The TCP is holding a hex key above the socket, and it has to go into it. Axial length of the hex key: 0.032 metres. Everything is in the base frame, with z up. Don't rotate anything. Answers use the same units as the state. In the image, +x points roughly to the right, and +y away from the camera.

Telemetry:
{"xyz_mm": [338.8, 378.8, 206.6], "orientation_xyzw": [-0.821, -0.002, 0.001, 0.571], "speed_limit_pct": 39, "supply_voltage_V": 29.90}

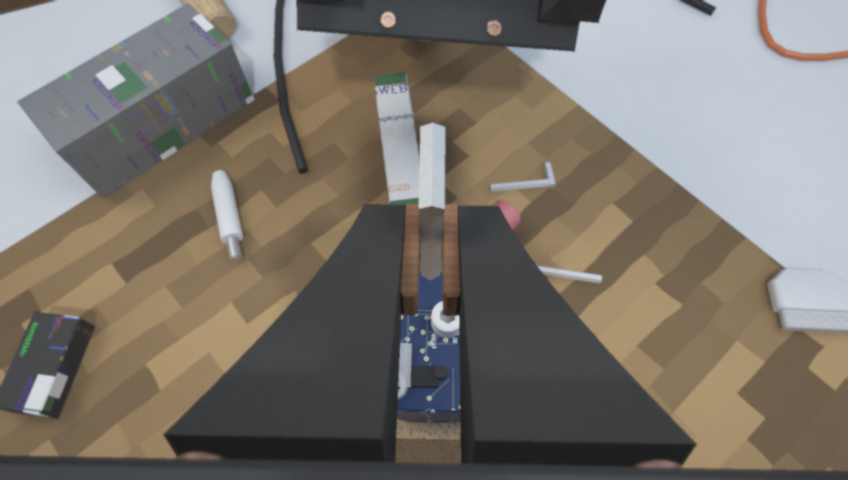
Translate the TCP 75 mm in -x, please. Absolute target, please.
[263.8, 378.8, 206.6]

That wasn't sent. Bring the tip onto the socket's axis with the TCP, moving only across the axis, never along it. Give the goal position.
[343.0, 381.3, 206.6]
